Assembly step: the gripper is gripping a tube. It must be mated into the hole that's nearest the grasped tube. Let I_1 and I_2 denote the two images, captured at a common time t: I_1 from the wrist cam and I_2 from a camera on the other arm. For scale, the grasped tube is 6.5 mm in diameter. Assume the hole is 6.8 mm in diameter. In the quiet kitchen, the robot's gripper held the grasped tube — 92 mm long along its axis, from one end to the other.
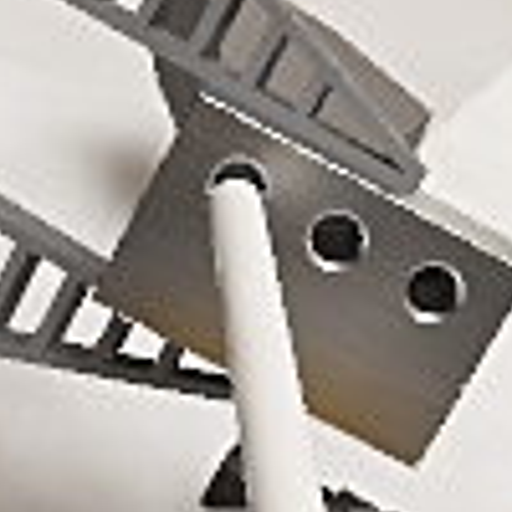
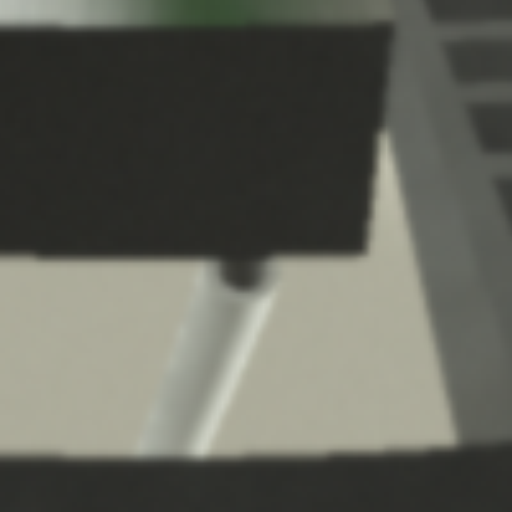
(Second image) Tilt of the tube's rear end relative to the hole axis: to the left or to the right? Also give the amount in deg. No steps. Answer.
Left, 9°

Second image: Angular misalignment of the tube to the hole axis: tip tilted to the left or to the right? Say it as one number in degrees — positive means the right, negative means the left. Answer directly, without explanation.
9

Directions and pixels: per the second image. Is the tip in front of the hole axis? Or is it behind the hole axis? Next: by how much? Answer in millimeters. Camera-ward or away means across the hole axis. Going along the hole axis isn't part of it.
In front, 0.1 mm

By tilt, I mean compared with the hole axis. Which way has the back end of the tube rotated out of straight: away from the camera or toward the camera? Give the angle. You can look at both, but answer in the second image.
Away from the camera, 11°

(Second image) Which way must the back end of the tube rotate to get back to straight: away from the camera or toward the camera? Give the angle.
Toward the camera, 11°
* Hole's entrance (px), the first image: (238, 187)
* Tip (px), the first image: (234, 204)
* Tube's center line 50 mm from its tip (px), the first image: (270, 415)
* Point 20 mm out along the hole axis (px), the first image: (231, 217)
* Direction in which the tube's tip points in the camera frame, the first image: [-0.08, -0.40, 0.91]
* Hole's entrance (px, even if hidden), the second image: (246, 165)
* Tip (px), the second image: (242, 269)
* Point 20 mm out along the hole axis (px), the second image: (237, 326)
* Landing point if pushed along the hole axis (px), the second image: (247, 166)
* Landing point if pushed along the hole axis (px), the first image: (238, 186)

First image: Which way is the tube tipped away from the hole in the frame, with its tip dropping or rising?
rising

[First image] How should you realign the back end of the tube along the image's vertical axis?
Tilt it up
